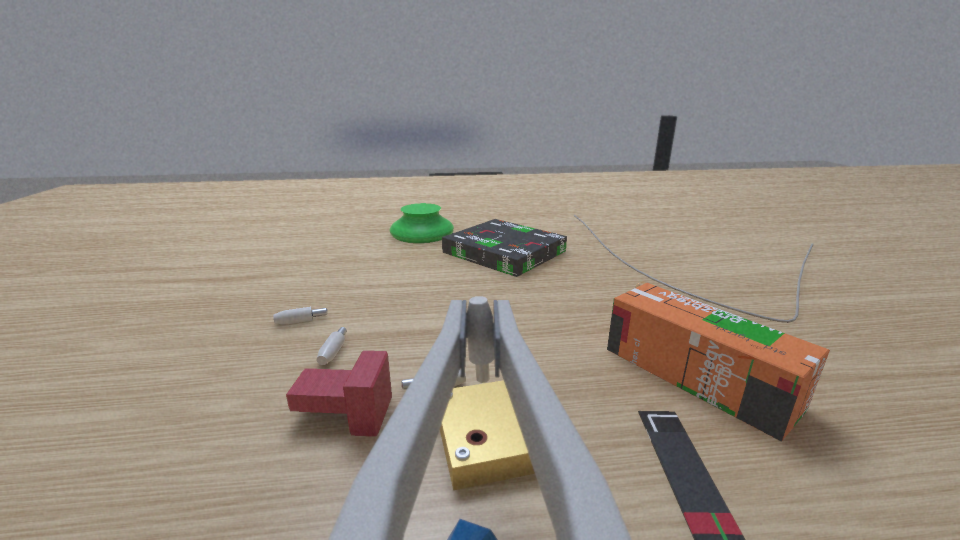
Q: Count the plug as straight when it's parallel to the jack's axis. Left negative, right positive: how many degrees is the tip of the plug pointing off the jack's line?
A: 3°

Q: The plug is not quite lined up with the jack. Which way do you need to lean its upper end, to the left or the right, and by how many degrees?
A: To the right, 3°

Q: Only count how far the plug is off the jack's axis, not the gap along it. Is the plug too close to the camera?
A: Yes.

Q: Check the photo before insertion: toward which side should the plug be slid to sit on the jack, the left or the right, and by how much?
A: The left, 2.8 mm

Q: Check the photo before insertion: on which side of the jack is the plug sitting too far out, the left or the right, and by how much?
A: The right, 2.8 mm
